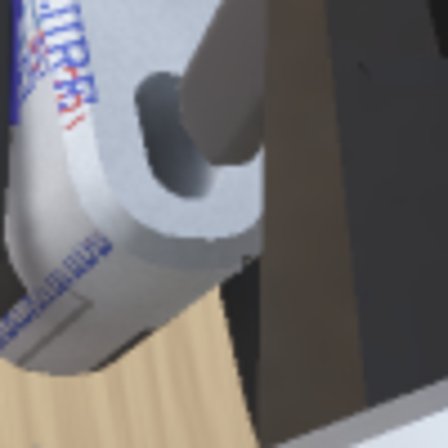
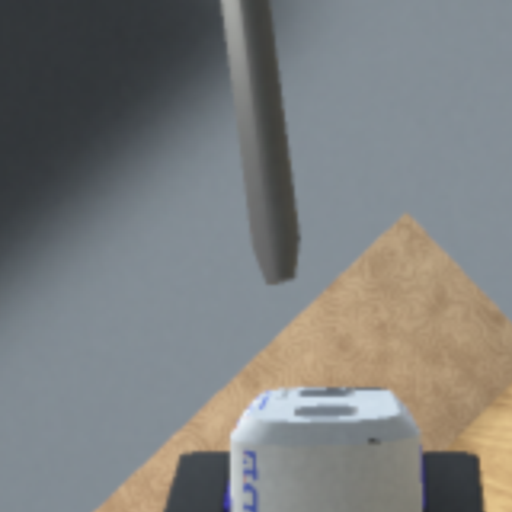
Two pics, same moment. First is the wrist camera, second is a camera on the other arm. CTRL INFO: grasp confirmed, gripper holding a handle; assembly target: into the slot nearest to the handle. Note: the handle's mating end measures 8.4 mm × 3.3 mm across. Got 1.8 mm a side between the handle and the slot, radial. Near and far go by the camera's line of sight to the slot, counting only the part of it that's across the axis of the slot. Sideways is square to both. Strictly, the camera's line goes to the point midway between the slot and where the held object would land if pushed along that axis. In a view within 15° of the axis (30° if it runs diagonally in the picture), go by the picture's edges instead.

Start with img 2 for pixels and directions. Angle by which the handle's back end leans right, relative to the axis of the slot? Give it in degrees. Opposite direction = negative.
-6
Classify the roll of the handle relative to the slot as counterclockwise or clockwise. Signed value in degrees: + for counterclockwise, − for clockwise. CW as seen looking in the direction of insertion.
22
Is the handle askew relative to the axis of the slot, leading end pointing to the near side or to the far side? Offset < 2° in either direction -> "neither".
near side
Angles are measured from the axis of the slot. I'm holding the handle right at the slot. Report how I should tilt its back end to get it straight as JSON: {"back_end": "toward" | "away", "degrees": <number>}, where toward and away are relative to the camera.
{"back_end": "toward", "degrees": 5}
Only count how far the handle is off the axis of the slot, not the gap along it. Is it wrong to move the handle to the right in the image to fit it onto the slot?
No
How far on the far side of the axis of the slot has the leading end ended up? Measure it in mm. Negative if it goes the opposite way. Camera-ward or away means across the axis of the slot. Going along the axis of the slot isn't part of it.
-5.7
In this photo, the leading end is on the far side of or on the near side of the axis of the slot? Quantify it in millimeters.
5.7 mm to the near side
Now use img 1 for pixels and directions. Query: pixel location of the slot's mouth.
[177, 134]
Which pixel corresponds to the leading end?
[204, 139]
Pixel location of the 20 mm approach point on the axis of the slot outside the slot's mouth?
[266, 47]
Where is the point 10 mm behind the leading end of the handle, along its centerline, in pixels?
[236, 83]
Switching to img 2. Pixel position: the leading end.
[280, 281]
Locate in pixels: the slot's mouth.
[326, 411]
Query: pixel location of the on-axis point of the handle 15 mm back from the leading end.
[262, 138]
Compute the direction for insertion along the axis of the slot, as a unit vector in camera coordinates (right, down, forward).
[0.02, 1.00, 0.02]
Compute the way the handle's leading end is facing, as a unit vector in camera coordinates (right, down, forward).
[0.13, 0.99, -0.06]
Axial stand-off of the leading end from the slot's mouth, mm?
14.1 mm
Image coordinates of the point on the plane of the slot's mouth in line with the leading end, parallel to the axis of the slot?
[283, 418]
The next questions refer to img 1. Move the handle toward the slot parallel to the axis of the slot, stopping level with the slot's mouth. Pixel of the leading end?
[144, 195]
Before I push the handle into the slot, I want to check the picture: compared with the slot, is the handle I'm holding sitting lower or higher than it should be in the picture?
lower
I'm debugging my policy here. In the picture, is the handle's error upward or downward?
Downward
